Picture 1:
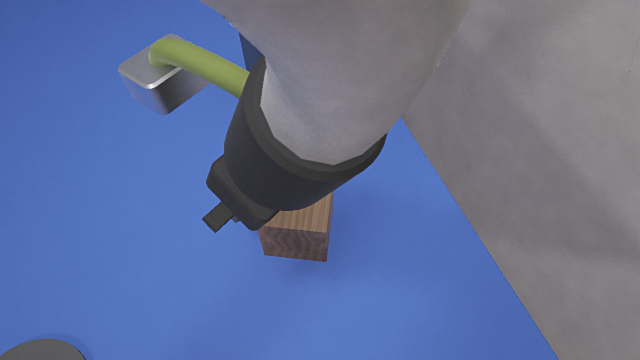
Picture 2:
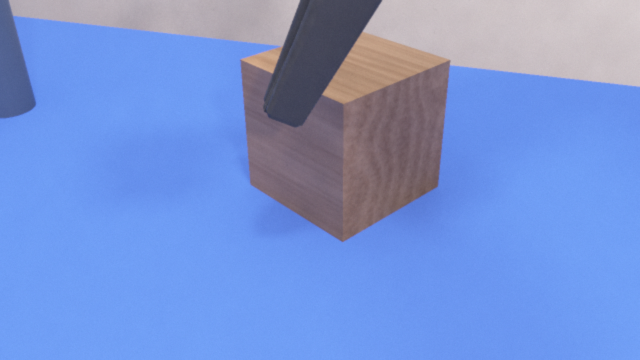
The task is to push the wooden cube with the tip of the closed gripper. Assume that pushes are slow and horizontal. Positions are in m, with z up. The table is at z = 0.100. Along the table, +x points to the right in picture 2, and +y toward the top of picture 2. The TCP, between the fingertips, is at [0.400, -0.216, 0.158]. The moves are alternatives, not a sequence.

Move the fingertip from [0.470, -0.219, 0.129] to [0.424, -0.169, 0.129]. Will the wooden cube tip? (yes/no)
no

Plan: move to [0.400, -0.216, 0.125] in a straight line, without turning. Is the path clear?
No

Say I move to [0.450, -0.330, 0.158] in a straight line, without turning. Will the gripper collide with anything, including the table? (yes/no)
no

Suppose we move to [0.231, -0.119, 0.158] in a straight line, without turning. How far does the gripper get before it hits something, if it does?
All the way

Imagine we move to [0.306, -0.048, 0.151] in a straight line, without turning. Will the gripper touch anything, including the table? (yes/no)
yes

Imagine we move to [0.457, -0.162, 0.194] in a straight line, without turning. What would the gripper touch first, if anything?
Nothing
